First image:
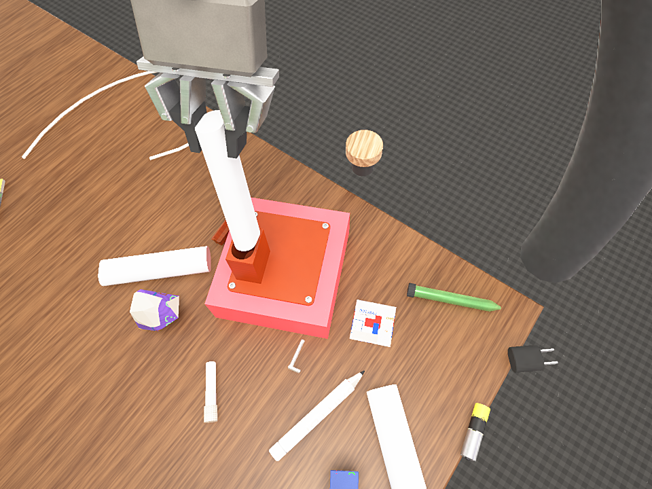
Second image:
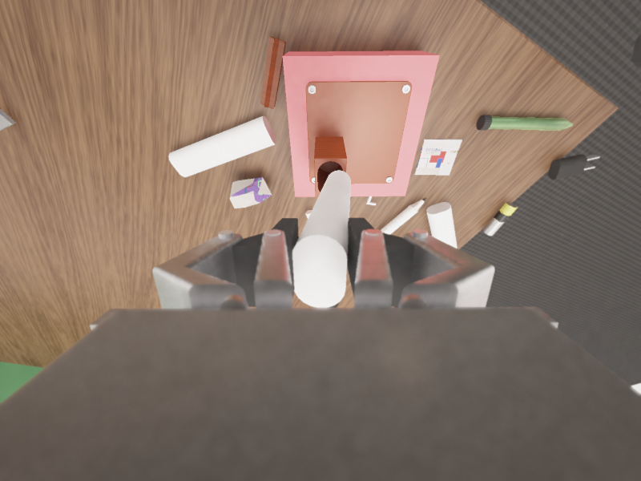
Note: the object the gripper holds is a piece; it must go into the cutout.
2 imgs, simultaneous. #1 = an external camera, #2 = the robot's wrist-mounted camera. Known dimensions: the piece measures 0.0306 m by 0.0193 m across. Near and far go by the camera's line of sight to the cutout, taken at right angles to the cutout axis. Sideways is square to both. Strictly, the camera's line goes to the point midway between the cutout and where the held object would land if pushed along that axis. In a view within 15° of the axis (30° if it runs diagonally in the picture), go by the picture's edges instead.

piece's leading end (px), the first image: (247, 238)
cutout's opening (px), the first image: (244, 243)
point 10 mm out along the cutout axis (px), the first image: (242, 238)
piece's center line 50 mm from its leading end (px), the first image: (234, 196)
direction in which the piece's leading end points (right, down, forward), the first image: [0.09, 0.69, 0.72]
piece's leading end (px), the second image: (338, 189)
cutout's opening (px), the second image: (330, 179)
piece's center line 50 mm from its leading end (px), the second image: (333, 210)
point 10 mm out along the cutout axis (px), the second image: (330, 185)
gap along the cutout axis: 14.6 mm
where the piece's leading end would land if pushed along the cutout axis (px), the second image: (337, 180)
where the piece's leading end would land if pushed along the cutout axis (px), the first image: (250, 245)
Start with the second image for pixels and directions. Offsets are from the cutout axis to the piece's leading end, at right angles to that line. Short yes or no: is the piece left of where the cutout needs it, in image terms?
No
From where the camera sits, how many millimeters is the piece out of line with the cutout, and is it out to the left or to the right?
6.0 mm, to the right
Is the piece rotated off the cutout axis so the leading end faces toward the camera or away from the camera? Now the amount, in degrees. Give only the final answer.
away, 16°
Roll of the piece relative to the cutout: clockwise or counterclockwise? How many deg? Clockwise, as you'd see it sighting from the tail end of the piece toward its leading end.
0°
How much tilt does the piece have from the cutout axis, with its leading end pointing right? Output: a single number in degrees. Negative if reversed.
+5
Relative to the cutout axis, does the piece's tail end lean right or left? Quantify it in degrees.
left, 5°
